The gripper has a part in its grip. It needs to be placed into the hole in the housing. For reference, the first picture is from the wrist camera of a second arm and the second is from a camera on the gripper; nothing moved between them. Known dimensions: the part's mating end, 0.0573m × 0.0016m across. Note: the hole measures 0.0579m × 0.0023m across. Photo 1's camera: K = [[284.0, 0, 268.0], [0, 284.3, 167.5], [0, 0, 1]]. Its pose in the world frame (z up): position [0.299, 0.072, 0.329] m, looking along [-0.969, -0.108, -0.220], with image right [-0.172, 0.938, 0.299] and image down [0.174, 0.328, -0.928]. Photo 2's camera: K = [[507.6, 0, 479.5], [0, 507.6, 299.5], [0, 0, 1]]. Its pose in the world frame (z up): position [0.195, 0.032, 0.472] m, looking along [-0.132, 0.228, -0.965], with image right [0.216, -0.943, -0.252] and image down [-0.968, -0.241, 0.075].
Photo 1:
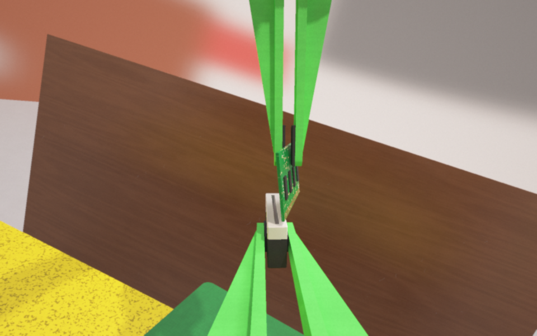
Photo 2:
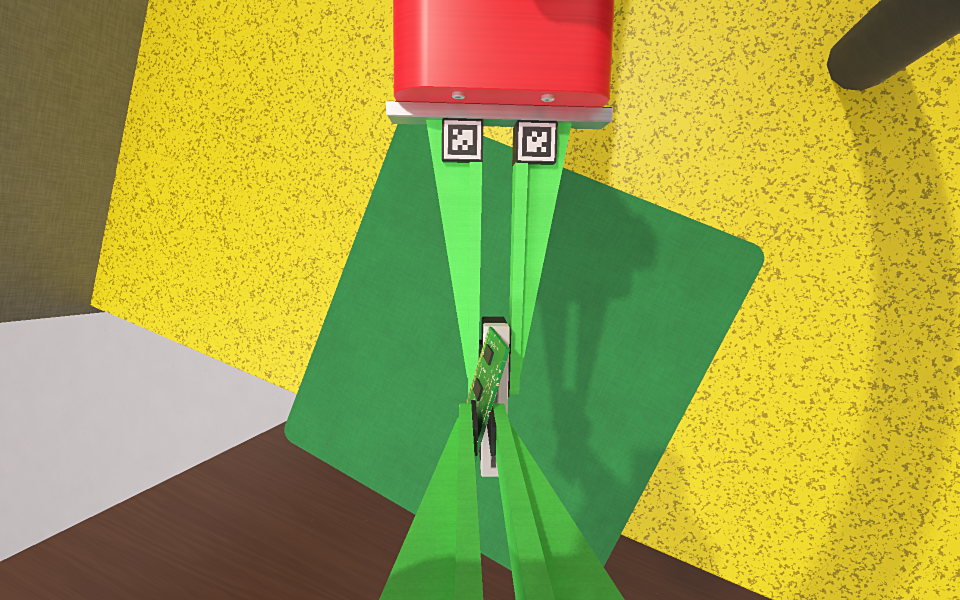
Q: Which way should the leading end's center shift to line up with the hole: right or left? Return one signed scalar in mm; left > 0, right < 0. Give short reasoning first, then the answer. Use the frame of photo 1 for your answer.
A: Leading end at [291, 204], hole at [274, 207]
Gap along the axis ≈ 3.4 mm
Pushed straight in, it lands at [291, 210]
Its miss has a component of 17.2 px right
Scale that way ≈ 1.58 px/mm
Offset = 17.2 / 1.58 = 10.9 mm
=> 10.9
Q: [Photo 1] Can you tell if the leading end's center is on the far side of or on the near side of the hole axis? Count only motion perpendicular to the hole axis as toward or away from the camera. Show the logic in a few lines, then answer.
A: Photo 1: leading end at [291, 204], hole at [274, 207]
Photo 2: leading end at [471, 392], hole at [495, 403]
Let g be the gap along the axis, d the offset away from photo 1's camera, and s the offset to the right in photo 1
s ≈ 10.9 mm
In photo 1 it looks 1.6 mm out along the axis: 0.95 g + 0.31 d - 0.01 s = 1.6
In photo 2 it looks -6.4 mm out along the axis: 0.34 g + 0.9 d - 0.27 s = -6.4
Solving: g = 3.5 mm, d = -5.2 mm
=> near side
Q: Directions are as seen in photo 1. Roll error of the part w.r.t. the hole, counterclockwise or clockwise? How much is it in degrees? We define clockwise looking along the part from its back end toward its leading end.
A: clockwise, 15°
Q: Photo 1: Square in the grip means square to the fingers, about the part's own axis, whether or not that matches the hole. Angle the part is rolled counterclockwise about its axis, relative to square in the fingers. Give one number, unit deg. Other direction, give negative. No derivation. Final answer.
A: -15
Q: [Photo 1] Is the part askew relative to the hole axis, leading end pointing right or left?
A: right
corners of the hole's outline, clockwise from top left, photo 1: [271, 194], [274, 194], [279, 223], [275, 223]
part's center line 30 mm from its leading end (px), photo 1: [288, 157]
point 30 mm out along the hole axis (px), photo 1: [275, 160]
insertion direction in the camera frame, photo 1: [-0.01, 0.98, 0.18]
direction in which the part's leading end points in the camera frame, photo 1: [0.09, 0.98, 0.17]
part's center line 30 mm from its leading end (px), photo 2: [481, 419]
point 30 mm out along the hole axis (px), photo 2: [501, 431]
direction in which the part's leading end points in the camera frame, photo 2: [-0.14, -0.15, 0.98]
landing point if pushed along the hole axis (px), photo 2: [470, 389]
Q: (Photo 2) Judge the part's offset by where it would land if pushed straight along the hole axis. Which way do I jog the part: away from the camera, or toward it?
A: away
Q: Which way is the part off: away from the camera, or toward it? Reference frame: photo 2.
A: toward
